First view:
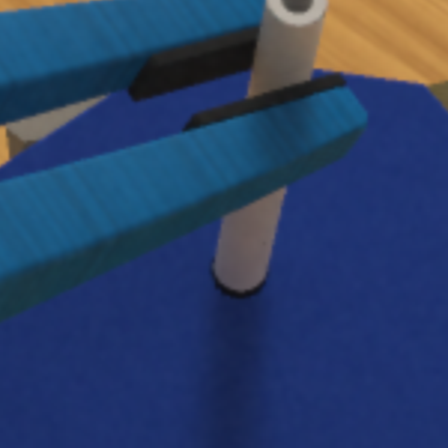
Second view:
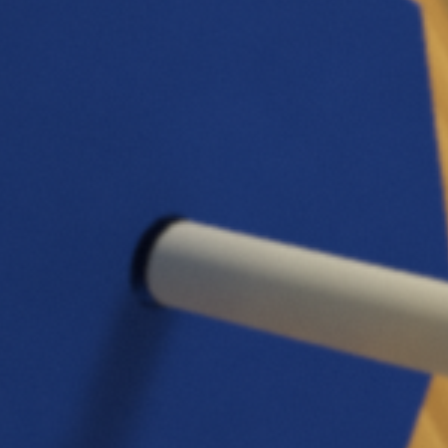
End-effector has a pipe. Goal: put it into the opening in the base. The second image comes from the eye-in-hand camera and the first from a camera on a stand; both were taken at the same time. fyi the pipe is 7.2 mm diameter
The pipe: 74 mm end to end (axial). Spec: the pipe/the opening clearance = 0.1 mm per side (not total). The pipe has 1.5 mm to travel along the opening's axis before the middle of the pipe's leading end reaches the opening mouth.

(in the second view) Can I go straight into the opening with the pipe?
Yes. It's lined up and straight, so push it straight in.
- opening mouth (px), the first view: (239, 272)
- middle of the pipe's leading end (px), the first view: (240, 266)
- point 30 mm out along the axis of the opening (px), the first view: (261, 173)
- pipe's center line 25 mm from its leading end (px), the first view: (257, 185)
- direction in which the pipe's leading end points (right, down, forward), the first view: [-0.17, 0.45, 0.88]
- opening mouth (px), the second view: (164, 261)
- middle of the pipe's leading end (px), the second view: (177, 263)
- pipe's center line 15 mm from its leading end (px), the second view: (317, 298)
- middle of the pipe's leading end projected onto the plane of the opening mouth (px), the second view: (164, 260)
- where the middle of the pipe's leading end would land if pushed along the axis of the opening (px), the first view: (239, 271)
